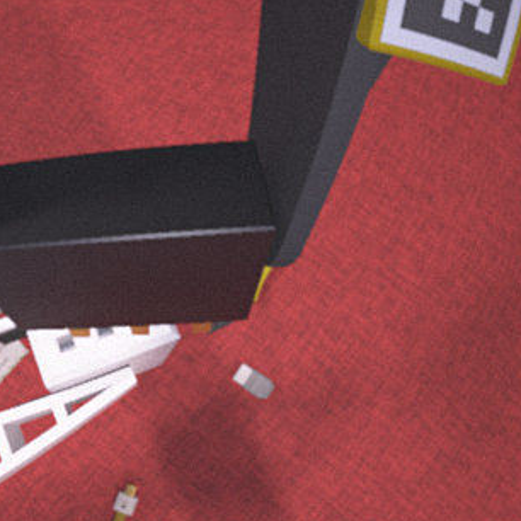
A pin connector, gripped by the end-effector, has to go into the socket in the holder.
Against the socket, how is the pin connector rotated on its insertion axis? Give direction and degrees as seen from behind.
Clockwise 21°
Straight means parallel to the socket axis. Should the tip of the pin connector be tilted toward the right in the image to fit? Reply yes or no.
no
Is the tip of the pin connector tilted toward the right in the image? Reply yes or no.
yes
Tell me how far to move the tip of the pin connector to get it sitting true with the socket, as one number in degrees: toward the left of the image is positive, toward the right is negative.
9°
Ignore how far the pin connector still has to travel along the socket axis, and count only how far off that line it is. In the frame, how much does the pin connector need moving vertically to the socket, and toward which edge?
10 mm, toward the top edge
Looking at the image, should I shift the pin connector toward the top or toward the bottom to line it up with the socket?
Shift it toward the top of the image.
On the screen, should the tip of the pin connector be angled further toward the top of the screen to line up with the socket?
Yes
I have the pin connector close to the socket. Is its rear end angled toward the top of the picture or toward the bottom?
Top
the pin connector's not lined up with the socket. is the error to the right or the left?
to the right
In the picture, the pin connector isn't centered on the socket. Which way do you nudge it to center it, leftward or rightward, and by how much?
Leftward, 8 mm
